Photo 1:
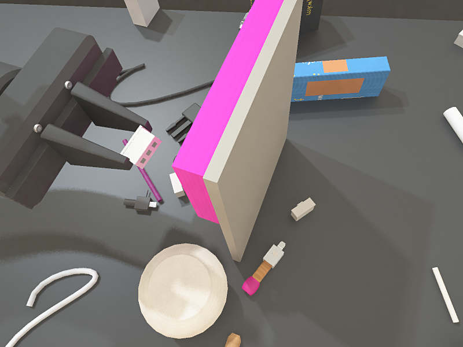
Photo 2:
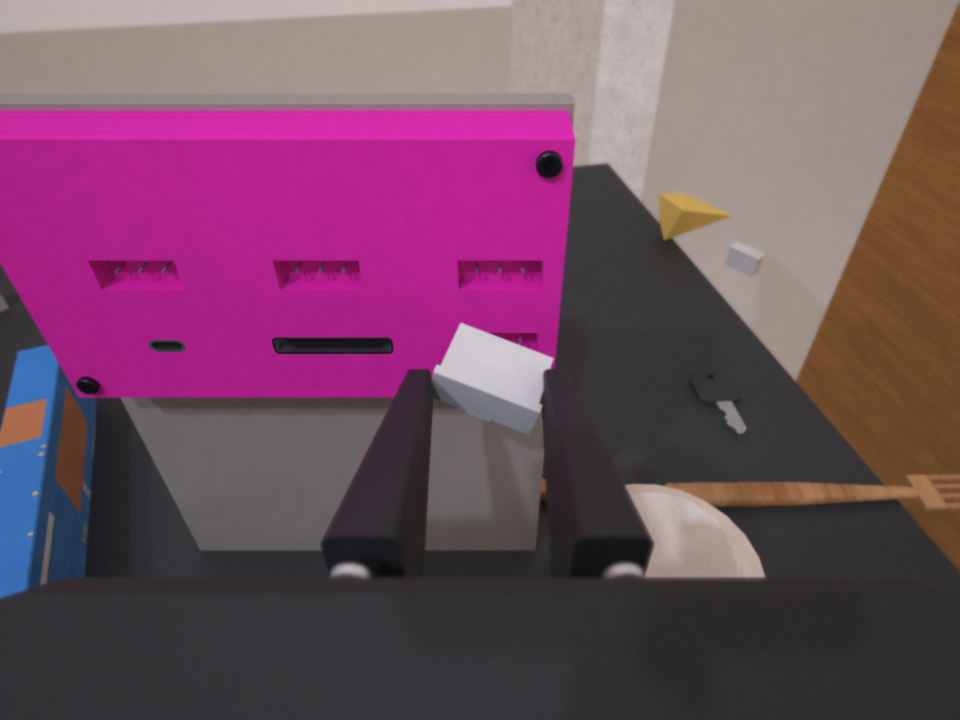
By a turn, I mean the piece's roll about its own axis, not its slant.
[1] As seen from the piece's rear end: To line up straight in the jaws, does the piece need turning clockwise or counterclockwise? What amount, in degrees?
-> 12 degrees counterclockwise

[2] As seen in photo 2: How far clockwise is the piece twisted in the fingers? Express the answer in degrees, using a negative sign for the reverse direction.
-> +12
